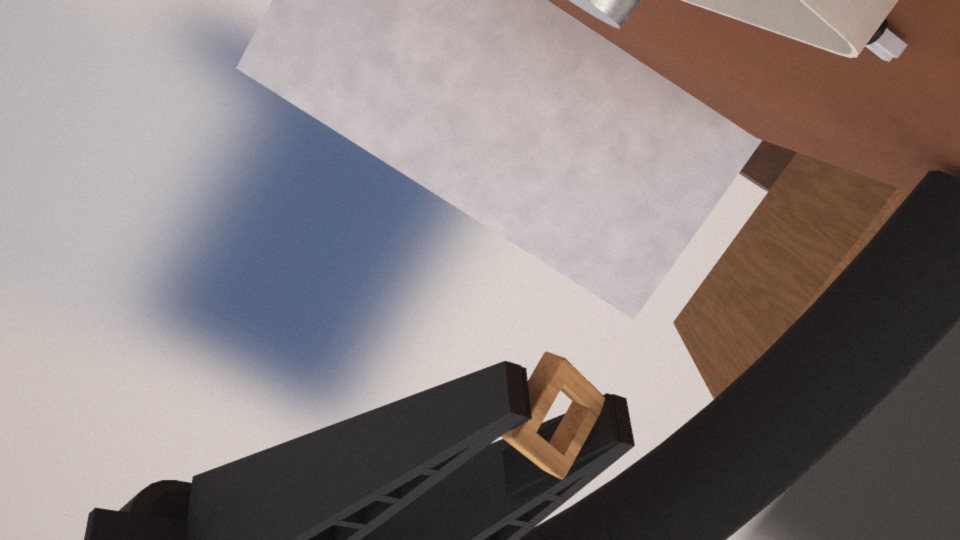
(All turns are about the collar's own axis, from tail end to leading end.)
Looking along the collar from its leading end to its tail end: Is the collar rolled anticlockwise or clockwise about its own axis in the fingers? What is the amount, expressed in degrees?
17.7 degrees clockwise
